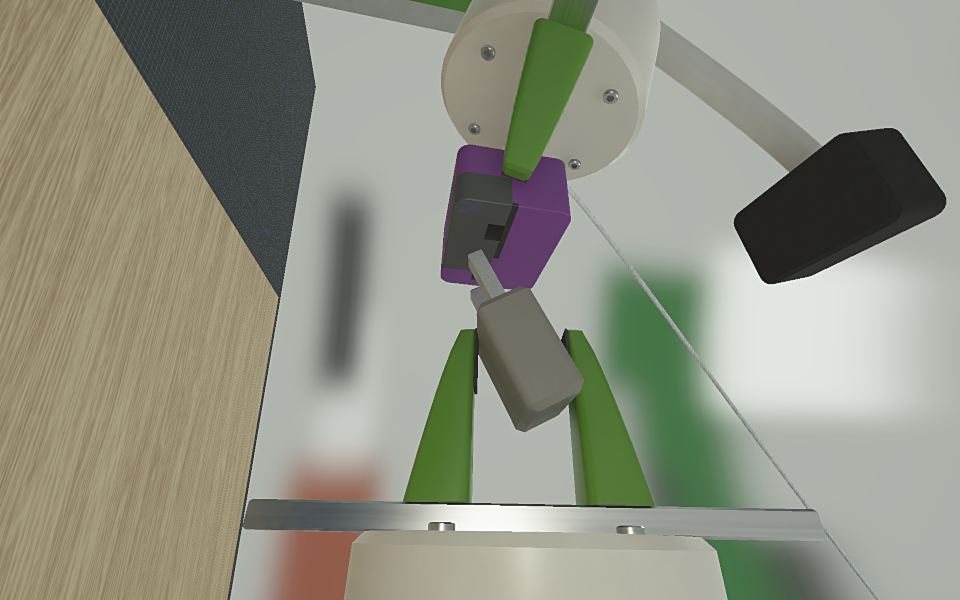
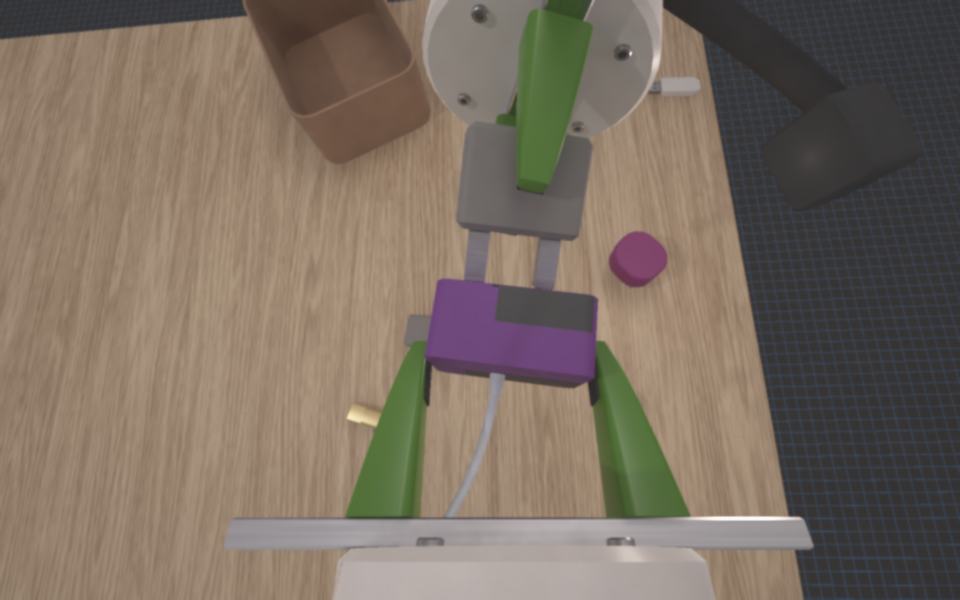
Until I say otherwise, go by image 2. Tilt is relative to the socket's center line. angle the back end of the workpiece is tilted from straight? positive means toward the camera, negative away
+27°
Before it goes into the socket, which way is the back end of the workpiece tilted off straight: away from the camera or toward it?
The back end is tilted 27° toward the camera.
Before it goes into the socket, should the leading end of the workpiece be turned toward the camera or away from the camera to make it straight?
toward
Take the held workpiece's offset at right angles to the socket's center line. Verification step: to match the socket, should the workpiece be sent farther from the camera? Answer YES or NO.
NO
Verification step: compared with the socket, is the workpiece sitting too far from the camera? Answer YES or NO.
YES
